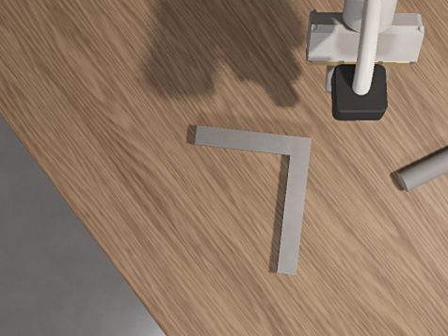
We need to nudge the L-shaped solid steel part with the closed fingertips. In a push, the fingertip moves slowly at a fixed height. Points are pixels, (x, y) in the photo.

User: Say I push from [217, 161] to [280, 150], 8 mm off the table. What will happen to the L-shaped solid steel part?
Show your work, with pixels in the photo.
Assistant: In the photo, it goes mostly right.
The center of mass is at [273, 178].
The push's line passes above the center of mass.
Pushing right, above the center of mass, turns it clockwise.
Answer: It slides, and turns clockwise by about 15° (seen from above).
